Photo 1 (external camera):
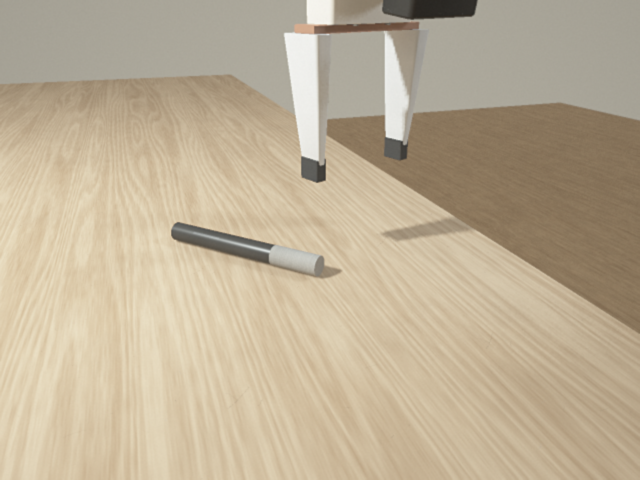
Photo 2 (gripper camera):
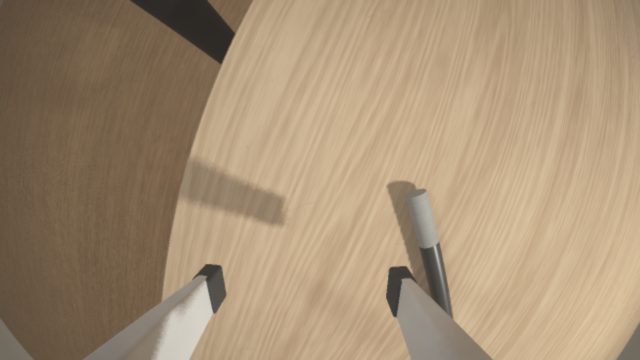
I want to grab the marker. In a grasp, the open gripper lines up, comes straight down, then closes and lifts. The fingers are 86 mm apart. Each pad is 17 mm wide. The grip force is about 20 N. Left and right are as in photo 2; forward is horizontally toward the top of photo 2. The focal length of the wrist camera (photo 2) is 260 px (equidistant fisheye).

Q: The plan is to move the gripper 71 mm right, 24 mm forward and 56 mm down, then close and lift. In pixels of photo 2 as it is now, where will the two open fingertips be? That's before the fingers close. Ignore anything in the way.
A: [349, 212] and [460, 209]

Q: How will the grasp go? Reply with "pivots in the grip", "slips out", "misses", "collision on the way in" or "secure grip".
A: secure grip
